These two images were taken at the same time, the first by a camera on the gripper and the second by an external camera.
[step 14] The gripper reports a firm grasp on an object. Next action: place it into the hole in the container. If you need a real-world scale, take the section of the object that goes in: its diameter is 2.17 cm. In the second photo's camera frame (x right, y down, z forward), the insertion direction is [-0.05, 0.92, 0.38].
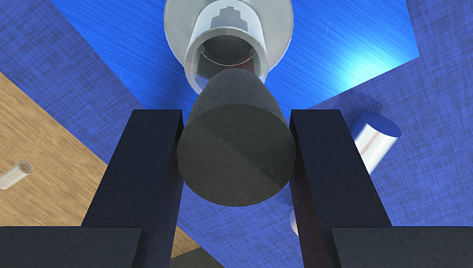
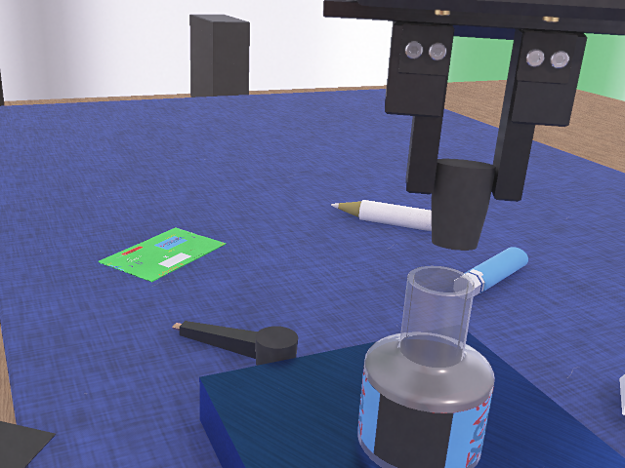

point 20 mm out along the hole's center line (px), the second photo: (447, 233)
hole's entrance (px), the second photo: (441, 279)
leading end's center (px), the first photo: (235, 98)
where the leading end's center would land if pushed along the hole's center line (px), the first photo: (235, 73)
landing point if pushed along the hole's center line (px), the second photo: (448, 281)
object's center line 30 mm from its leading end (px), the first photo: (236, 154)
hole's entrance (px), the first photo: (226, 69)
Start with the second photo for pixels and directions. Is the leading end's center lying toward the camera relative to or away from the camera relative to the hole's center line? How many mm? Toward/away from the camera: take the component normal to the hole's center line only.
toward, 1.0 mm
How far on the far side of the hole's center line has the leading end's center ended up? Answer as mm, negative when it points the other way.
-1.0
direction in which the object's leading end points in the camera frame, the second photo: [-0.08, 0.97, 0.25]
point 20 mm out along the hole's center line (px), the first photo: (224, 100)
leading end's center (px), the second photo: (454, 244)
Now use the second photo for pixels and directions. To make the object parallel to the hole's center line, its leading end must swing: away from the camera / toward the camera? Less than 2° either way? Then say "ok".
away
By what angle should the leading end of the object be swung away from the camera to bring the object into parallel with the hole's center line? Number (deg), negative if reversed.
8
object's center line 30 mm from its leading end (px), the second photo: (464, 168)
